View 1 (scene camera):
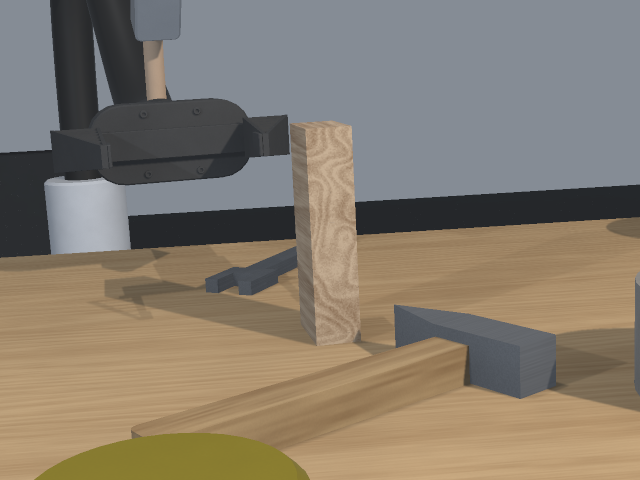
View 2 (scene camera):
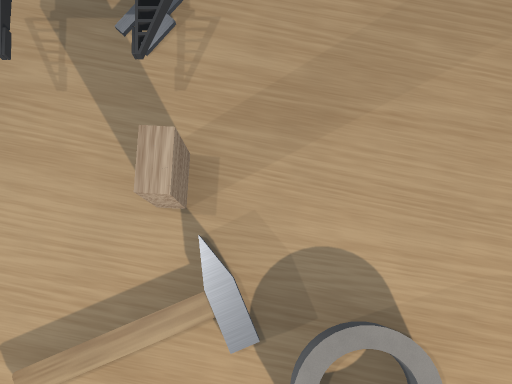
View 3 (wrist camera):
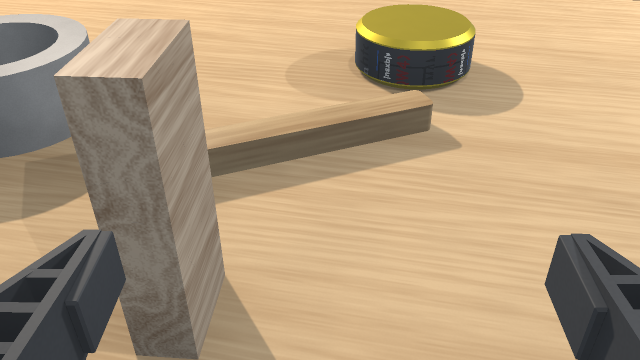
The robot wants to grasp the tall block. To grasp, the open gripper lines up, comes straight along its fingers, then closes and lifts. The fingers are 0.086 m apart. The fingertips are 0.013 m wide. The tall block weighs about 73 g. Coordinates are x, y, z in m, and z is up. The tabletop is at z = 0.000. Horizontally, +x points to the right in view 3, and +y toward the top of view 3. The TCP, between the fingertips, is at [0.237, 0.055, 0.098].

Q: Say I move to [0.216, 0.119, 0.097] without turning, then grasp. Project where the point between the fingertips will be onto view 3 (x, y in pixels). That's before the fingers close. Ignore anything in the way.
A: [257, 111]

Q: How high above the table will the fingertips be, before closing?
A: 0.097 m

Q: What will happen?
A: A finger hits the tall block on the way in.
